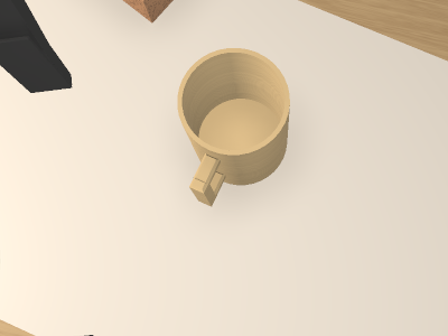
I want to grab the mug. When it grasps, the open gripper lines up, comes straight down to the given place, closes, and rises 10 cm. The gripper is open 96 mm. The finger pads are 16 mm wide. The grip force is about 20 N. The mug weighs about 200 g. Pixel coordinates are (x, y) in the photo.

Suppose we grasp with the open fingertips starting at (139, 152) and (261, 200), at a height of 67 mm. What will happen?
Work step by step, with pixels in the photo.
Way in: clear.
Between the pads: nothing. They close 3 mm short of it.
Answer: The fingers miss it, and close on air.
